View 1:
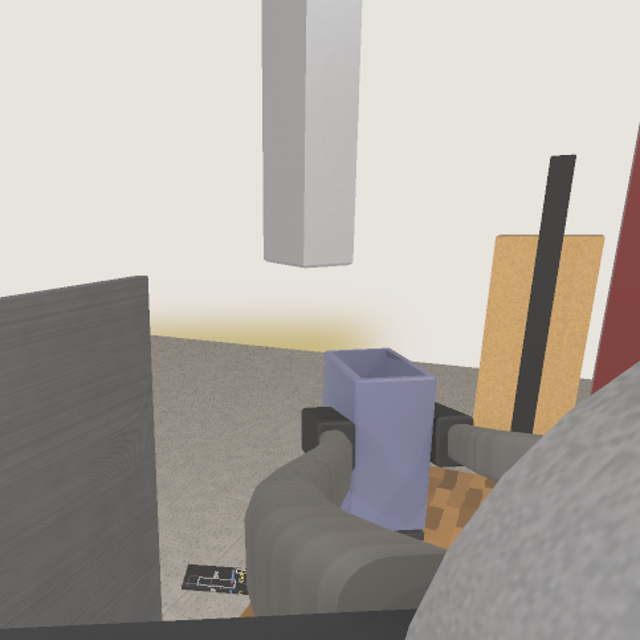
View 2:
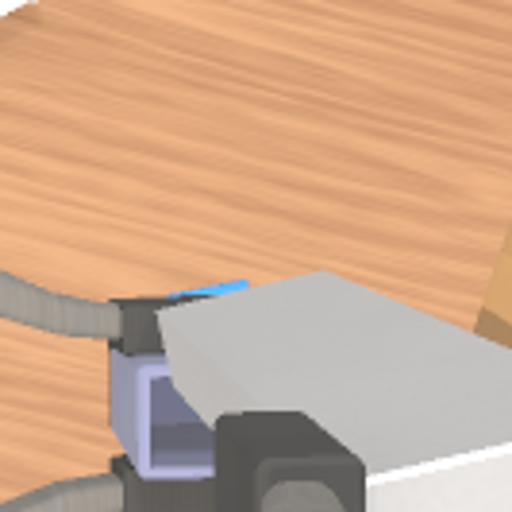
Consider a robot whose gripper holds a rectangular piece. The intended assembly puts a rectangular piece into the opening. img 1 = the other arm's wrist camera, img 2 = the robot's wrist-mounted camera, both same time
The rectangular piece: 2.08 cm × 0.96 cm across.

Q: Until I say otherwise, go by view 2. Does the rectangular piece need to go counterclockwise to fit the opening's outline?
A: No
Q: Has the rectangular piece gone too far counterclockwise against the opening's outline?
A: Yes
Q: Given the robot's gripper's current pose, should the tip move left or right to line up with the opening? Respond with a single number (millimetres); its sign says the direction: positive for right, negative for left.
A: +3.2
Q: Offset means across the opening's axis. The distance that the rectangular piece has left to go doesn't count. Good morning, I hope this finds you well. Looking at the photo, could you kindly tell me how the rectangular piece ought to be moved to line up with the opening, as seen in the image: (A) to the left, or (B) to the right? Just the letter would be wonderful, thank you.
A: B
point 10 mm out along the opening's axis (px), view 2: (251, 435)
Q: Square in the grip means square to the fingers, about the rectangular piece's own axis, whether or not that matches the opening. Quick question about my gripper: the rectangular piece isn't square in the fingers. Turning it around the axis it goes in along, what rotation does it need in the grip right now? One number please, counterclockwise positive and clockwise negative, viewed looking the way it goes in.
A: -12°
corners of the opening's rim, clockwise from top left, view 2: (149, 377), (325, 372), (324, 463), (150, 468)
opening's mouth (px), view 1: (374, 362)
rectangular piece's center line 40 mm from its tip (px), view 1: (307, 31)
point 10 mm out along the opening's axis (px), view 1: (377, 315)
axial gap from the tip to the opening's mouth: 21.4 mm
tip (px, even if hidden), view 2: (247, 327)
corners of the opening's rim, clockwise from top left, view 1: (331, 351), (385, 349), (427, 375), (361, 378)
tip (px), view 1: (304, 263)
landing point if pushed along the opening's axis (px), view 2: (216, 306)
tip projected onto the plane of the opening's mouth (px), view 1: (303, 369)
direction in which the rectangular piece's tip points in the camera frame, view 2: [0.03, -0.14, 0.99]
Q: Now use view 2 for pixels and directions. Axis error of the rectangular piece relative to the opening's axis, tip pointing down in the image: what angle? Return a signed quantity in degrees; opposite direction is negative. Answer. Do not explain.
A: 0
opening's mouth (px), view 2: (237, 420)
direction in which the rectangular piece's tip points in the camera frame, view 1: [0.05, 0.96, 0.29]
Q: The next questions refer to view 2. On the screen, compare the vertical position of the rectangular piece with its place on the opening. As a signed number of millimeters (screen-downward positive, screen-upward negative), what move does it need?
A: +15.5 mm
